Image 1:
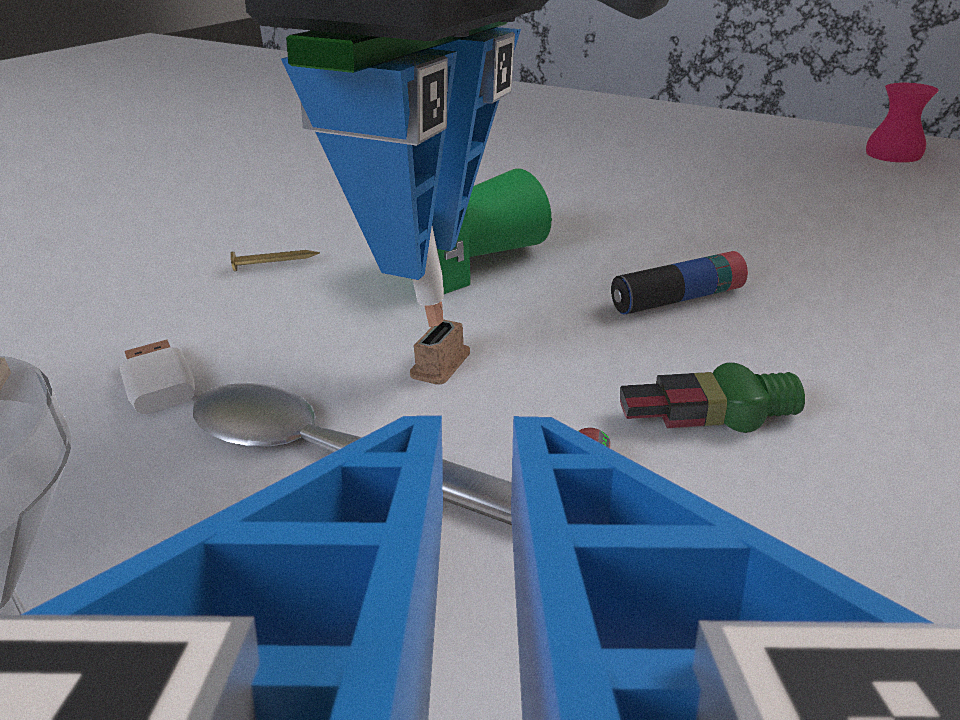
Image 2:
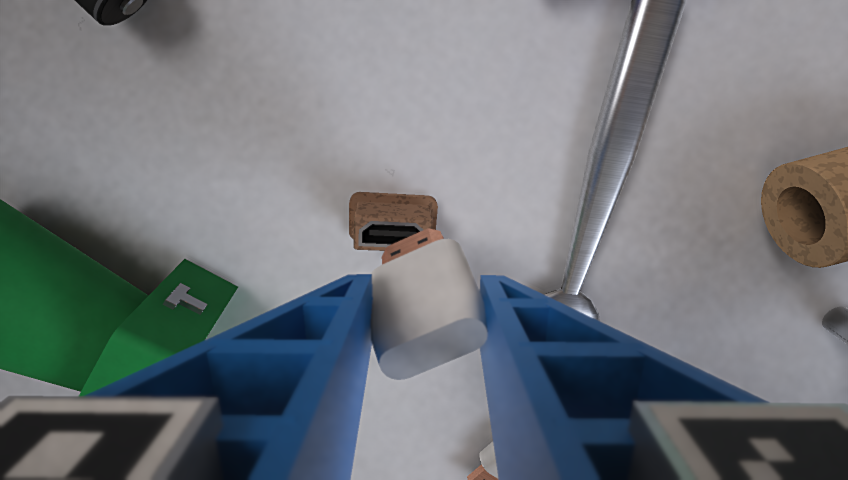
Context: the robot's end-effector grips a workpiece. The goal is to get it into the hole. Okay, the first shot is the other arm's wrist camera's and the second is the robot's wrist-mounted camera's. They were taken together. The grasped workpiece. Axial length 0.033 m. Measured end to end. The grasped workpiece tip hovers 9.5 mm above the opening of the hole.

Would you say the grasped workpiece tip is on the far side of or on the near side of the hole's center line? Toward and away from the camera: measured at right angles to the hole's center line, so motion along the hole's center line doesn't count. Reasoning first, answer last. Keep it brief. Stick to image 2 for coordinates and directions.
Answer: Image 2: tip at (411, 245), hole at (392, 234)
Image 1: tip at (435, 314), hole at (438, 333)
Let g be the gap along the axis, d the offset away from image 2's camera, and s the offset to the right in image 2
s ≈ 4.1 mm
In image 2 it looks 2.2 mm out along the axis: 0.39 g + 0.92 d - 0.05 s = 2.2
In image 1 it looks 5.9 mm out along the axis: 0.86 g + 0.21 d - 0.47 s = 5.9
Solving: g = 9.4 mm, d = -1.4 mm
Answer: near side

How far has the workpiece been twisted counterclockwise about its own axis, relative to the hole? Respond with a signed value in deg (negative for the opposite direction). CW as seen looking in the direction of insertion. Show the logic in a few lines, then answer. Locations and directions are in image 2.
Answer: Across its tip, its midline runs from (382, 257) to (440, 231)
Matched to the hole, that would run from (379, 244) to (443, 245)
So it's rolled about 28° counterclockwise
Answer: 28

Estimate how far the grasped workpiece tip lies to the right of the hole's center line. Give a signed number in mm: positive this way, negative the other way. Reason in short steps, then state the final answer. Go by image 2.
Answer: Tip at (411, 245), hole at (392, 234)
Gap along the axis ≈ 9.5 mm
Pushed straight in, it lands at (410, 228)
Its miss has a component of 17.4 px right
Scale that way ≈ 4.22 px/mm
Offset = 17.4 / 4.22 = 4.1 mm
Answer: 4.1

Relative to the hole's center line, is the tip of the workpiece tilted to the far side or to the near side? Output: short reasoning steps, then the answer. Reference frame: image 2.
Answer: If it were straight, the workpiece would be seen about 24° from end-on
It's seen about 30° from end-on
Its rear end leans 30 - 24 = 6° to the far side, so its tip points to the near side
Answer: near side

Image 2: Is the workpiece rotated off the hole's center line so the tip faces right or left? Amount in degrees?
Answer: left, 4 degrees

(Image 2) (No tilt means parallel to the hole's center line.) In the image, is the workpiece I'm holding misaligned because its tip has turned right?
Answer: No

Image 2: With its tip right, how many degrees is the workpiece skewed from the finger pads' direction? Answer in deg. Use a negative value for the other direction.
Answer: -8

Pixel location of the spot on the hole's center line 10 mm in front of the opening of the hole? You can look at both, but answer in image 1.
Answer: (436, 306)

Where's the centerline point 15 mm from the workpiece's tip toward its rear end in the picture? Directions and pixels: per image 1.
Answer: (426, 272)

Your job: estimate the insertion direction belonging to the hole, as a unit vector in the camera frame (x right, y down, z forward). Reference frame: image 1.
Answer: [0.04, 0.84, 0.55]

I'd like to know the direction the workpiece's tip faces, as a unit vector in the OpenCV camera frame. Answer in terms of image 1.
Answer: [0.15, 0.81, 0.57]

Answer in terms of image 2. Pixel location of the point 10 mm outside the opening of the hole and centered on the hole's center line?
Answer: (392, 252)

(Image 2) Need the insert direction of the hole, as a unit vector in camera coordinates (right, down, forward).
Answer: [-0.06, -0.40, 0.92]

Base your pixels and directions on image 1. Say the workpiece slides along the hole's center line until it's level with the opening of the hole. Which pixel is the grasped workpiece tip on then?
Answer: (437, 340)
